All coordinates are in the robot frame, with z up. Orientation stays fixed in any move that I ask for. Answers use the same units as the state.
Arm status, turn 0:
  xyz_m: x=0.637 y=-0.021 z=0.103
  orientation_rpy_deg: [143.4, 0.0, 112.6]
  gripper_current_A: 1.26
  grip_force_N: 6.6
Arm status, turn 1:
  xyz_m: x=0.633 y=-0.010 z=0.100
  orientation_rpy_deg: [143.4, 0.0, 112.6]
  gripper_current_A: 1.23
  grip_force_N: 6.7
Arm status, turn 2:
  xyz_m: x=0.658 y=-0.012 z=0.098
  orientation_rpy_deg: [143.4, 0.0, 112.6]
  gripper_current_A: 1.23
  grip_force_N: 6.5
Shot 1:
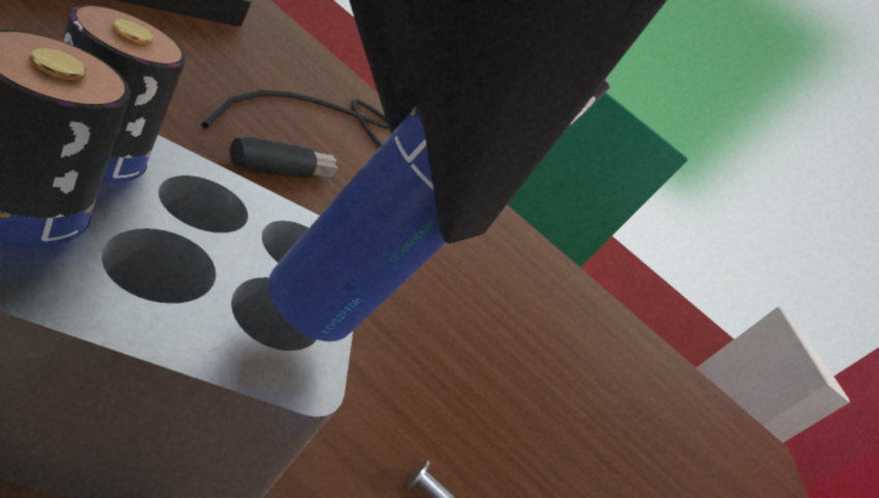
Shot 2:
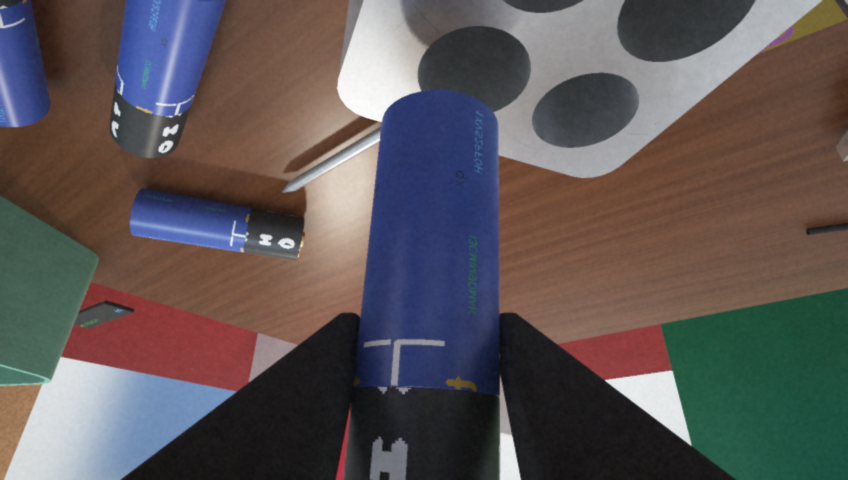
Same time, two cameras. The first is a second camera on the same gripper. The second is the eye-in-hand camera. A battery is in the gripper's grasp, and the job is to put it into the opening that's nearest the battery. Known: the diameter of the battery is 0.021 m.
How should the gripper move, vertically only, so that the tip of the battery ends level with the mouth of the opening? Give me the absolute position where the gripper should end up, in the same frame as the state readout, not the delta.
x=0.658 y=-0.012 z=0.086
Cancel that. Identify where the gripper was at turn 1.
x=0.633 y=-0.010 z=0.100
